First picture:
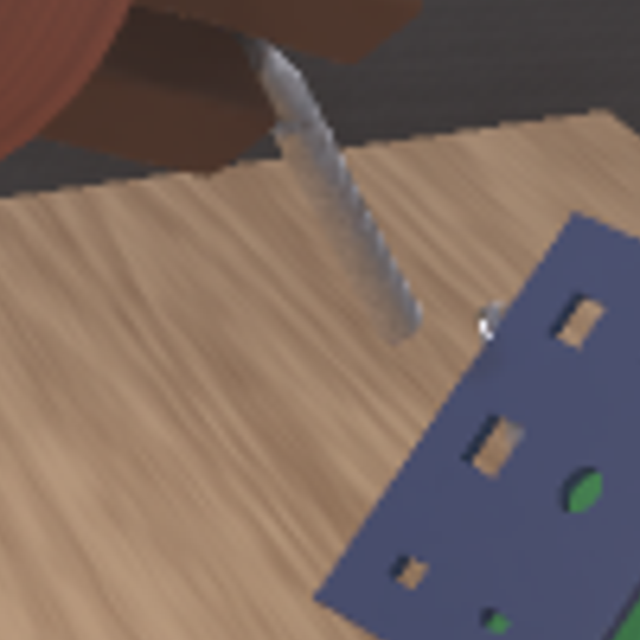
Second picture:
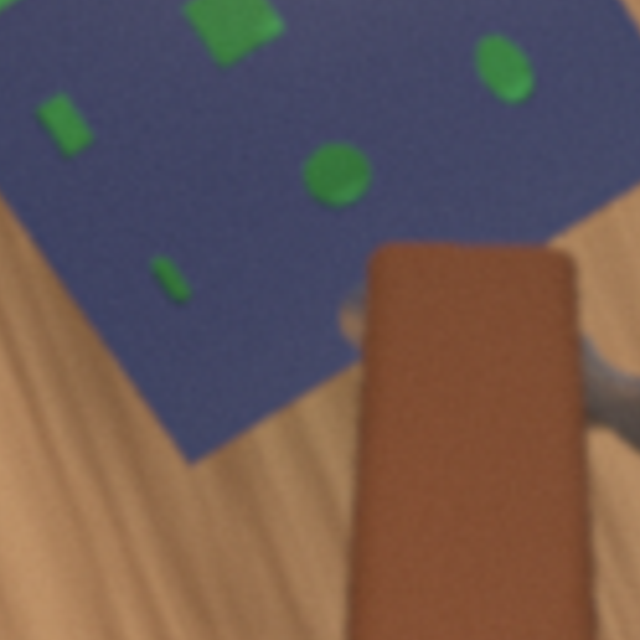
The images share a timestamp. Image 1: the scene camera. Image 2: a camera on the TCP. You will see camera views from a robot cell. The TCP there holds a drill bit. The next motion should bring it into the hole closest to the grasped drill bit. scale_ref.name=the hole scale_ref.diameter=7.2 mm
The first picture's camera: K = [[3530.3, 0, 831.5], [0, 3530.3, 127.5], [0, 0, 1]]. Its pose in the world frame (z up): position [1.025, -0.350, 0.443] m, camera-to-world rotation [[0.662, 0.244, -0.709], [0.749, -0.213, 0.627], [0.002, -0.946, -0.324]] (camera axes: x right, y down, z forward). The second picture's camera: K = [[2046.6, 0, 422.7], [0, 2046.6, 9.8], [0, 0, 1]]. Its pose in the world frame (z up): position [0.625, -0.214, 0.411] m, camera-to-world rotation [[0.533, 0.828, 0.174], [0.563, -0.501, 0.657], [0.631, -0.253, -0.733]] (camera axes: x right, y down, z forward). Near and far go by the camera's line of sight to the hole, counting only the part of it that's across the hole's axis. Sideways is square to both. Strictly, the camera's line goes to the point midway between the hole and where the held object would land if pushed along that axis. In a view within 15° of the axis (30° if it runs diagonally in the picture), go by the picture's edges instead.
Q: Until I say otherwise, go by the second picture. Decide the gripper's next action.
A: Tilt the drill bit's rear end 16° left and 11° toward the bottom of the picture, pivoting on its leading end. Move the drill bit 2.3 mm left and 1.1 mm toward the top of the picture. Then guide it straight in.
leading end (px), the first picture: x=401, y=328
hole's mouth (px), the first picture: x=580, y=489
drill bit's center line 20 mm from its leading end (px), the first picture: x=340, y=208
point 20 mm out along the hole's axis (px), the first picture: x=494, y=420
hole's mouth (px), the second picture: x=337, y=176
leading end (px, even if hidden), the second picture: x=373, y=315
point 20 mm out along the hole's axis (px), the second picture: x=340, y=227
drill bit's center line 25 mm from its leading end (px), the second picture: x=477, y=348
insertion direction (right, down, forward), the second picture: [-0.06, -0.17, 0.98]
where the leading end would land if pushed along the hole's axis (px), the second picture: x=359, y=185
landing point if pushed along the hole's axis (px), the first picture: x=596, y=486
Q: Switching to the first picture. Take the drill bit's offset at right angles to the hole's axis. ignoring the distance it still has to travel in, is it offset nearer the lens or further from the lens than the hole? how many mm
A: nearer the lens, 1.9 mm
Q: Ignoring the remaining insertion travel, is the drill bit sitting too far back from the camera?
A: No.
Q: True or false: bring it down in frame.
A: True
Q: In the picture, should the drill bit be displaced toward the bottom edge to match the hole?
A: Yes
